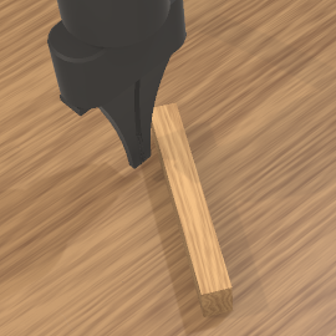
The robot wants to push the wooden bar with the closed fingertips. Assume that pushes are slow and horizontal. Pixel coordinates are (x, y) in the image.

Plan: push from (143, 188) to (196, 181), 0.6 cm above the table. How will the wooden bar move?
It slides, and turns clockwise by about 20° (seen from above).
